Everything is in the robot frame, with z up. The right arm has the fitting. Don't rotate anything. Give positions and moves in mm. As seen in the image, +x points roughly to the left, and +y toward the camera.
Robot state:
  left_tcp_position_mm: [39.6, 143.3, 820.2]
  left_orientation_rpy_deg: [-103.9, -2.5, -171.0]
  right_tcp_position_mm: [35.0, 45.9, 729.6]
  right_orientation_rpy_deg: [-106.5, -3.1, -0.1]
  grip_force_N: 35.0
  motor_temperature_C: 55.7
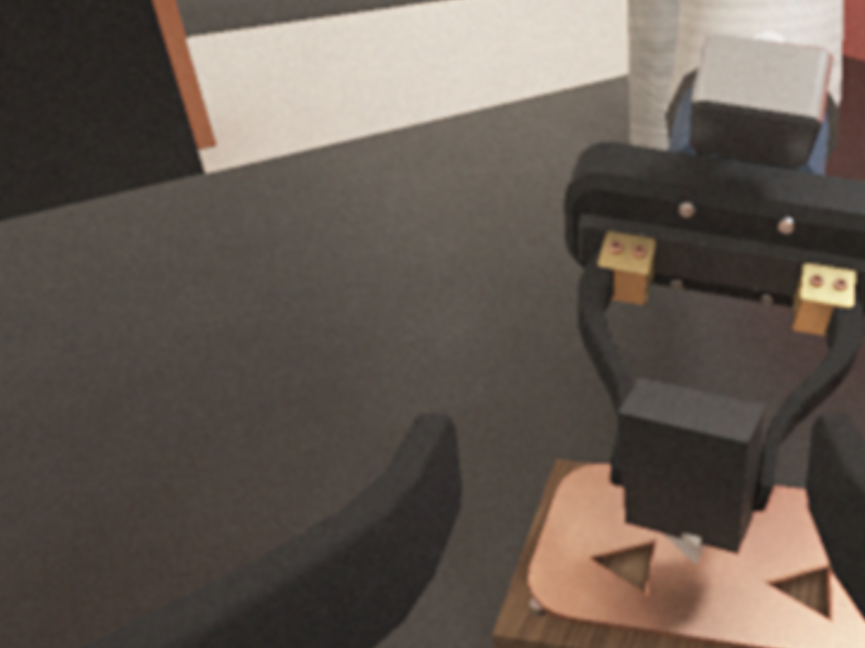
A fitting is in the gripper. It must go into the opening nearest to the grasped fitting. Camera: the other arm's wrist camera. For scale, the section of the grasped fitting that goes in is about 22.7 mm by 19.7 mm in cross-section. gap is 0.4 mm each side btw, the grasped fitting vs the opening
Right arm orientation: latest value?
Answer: [-106.5, -3.1, -0.1]
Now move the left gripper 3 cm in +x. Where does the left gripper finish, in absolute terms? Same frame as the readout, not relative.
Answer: [69.6, 143.3, 820.2]
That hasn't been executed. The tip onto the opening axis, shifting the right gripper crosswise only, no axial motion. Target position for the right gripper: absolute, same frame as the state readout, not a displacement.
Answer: [53.1, 47.2, 729.6]
